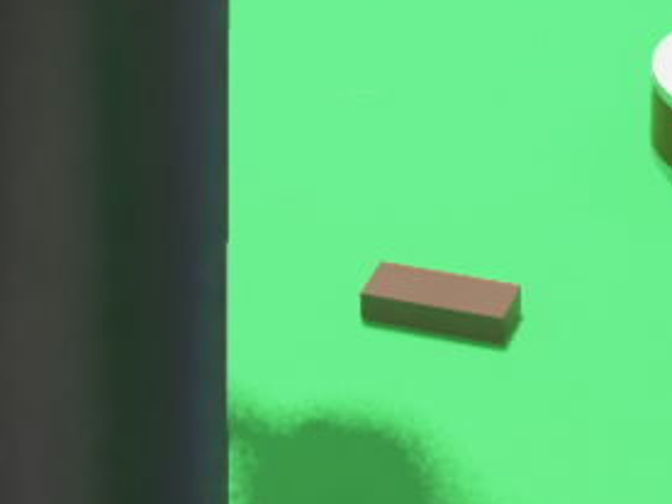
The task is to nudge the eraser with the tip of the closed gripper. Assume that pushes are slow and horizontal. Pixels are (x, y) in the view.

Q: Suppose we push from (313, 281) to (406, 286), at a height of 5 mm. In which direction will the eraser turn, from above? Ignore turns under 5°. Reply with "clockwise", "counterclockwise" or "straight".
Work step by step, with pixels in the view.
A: In the view, it goes mostly right.
The center of mass is at (440, 301).
The push's line passes above the center of mass.
Pushing right, above the center of mass, turns it clockwise.
Answer: clockwise
